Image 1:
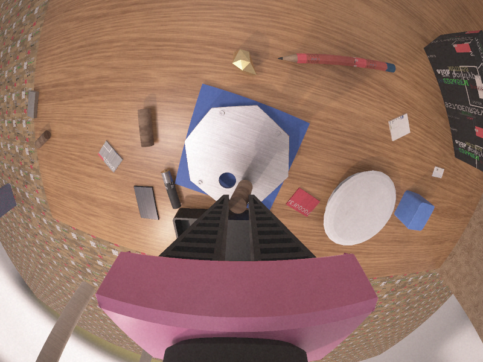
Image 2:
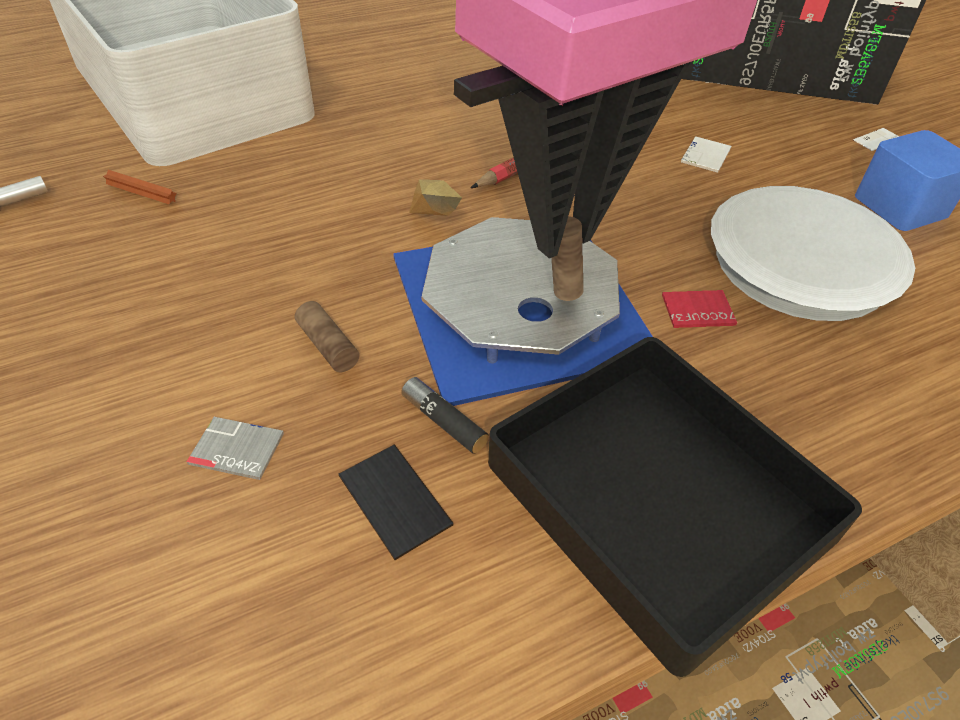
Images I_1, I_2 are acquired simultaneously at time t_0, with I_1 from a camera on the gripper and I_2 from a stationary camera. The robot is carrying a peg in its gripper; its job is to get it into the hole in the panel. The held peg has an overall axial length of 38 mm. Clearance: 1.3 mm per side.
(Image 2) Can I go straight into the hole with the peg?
Not yet. Swing the peg's tail end 8 deg right and 3 deg farther from the camera, pivoting on its tip. Shift the peg 14.2 mm left and 9.4 mm closer to the camera. Then slide it straight in.
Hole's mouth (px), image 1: (227, 180)
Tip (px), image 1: (245, 186)
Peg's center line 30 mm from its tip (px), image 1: (239, 200)
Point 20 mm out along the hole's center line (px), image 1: (225, 190)
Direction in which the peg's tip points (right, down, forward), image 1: [0.17, -0.33, 0.93]
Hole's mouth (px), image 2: (535, 309)
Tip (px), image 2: (568, 290)
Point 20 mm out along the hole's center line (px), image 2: (538, 276)
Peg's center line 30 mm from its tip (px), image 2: (566, 240)
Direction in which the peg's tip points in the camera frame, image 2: [0.13, 0.65, 0.75]
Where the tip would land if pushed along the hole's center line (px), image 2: (567, 299)
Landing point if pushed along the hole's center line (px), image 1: (245, 184)
